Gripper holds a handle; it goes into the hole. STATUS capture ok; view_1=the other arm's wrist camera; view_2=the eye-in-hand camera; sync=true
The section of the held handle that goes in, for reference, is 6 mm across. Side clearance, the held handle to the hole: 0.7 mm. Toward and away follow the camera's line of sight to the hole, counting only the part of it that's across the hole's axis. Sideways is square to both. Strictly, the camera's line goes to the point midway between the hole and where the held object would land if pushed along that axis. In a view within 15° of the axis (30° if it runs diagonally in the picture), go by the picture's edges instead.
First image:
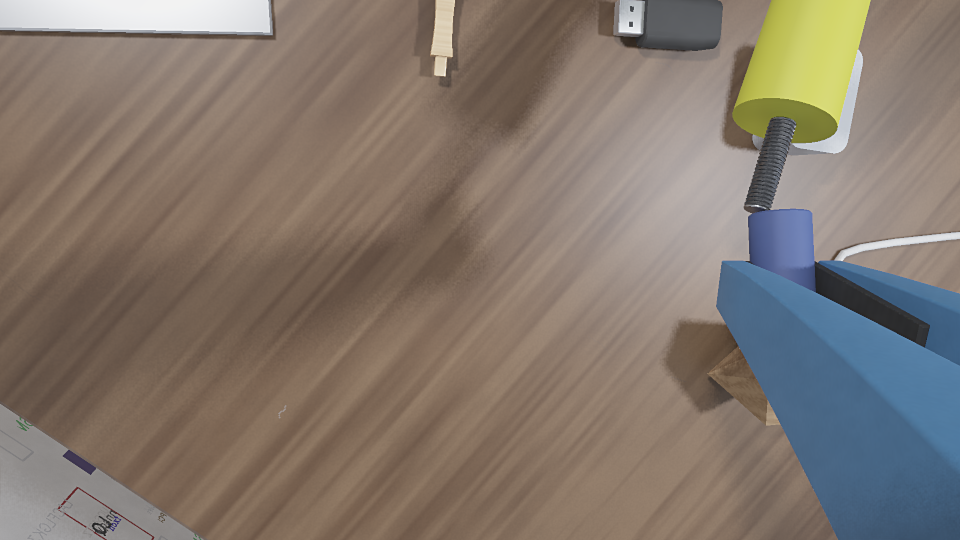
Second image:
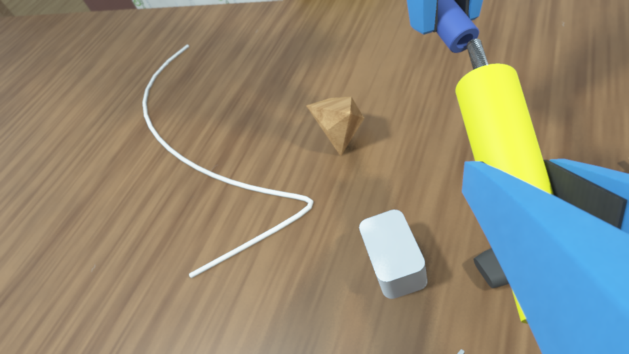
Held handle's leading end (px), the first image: (756, 210)
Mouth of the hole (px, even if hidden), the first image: (779, 213)
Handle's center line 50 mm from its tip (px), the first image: (815, 15)
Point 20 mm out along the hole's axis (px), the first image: (775, 127)
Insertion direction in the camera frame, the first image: [0.00, 1.00, -0.08]
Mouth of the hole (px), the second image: (464, 41)
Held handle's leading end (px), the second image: (473, 43)
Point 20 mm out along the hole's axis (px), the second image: (491, 74)
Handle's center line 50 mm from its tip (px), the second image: (503, 143)
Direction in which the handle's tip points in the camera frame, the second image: [-0.02, -0.88, 0.48]
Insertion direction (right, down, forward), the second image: [-0.35, -0.81, 0.48]
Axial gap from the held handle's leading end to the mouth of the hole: 1.0 mm
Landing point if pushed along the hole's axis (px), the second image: (472, 42)
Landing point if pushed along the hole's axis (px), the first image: (756, 215)
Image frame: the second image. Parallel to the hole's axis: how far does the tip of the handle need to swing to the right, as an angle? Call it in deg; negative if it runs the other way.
-15
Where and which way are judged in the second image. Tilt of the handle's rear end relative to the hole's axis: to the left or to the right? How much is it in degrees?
Left, 15°
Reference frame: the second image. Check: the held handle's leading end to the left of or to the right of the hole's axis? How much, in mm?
Right, 1.9 mm
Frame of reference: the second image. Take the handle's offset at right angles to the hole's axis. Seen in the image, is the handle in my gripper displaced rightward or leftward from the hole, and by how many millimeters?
Rightward, 1.9 mm
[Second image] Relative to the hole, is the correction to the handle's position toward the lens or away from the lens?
Toward the lens
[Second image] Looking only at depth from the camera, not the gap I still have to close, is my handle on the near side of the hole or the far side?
It's on the far side.
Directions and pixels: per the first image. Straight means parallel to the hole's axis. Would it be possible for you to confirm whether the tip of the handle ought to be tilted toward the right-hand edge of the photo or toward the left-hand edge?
It ought to be tilted toward the right-hand edge.
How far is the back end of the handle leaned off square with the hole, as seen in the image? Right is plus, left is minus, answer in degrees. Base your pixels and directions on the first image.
17°
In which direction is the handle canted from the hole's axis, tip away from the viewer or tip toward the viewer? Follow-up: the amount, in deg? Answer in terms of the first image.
Toward, 10°
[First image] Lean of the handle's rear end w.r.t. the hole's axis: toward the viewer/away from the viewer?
Away
